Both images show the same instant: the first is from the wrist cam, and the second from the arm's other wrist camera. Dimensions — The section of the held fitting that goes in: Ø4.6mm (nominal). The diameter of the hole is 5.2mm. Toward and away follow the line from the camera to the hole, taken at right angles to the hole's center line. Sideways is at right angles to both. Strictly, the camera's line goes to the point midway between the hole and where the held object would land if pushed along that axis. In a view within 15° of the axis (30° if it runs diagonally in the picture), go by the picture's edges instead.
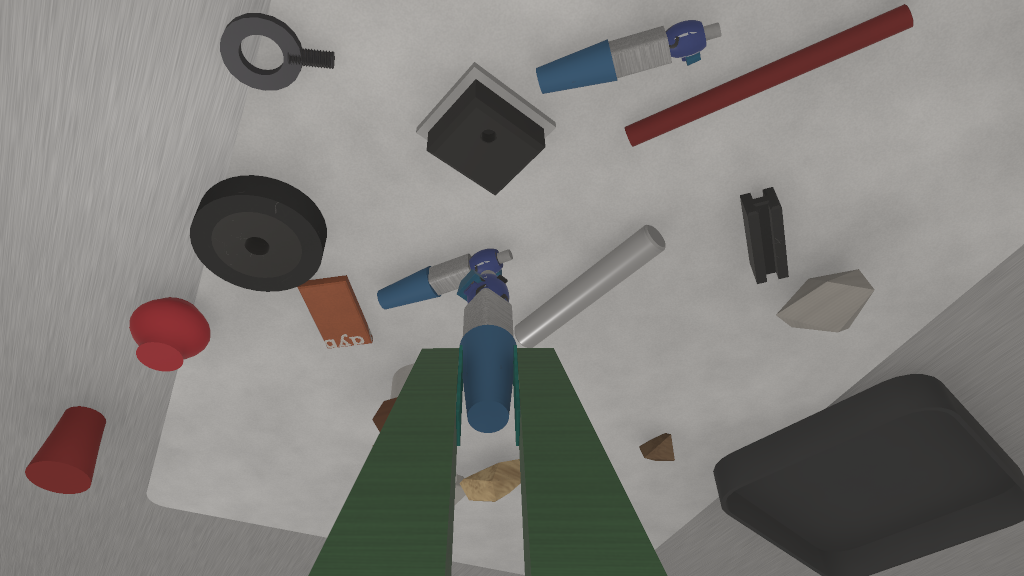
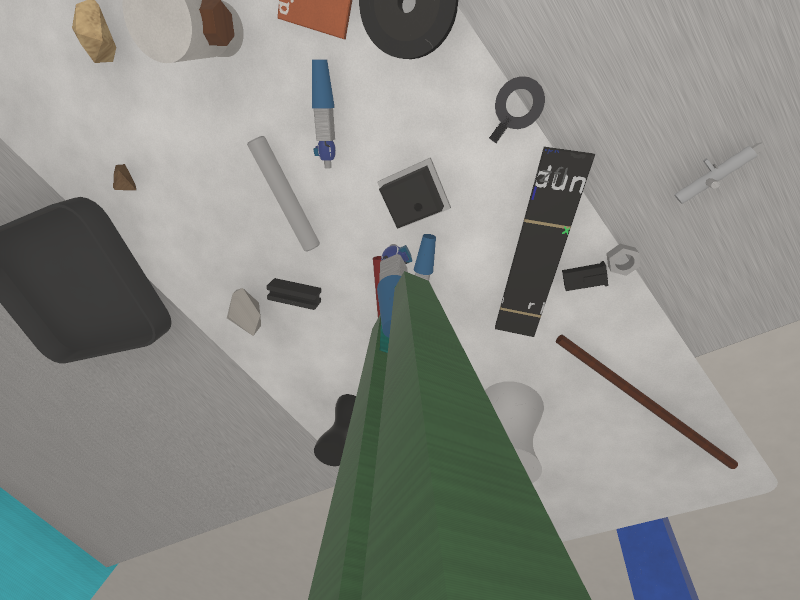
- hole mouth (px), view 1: (488, 136)
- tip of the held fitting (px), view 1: (488, 276)
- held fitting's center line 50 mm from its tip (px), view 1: (488, 386)
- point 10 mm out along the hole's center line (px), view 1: (488, 153)
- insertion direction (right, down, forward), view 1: [-0.02, -0.70, 0.71]
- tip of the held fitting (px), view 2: (393, 248)
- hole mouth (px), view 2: (418, 207)
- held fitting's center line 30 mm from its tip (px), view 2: (394, 282)
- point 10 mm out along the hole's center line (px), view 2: (415, 212)
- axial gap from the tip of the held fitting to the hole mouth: 69.2 mm
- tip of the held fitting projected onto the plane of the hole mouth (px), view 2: (418, 207)
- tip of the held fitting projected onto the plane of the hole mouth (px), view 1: (487, 136)
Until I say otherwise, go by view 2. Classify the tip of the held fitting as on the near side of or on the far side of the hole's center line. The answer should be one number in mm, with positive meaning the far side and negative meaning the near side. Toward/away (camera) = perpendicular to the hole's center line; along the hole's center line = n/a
-0.3
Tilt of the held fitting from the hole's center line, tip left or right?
left
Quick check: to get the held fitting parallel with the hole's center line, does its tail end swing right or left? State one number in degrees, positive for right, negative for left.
-14.5
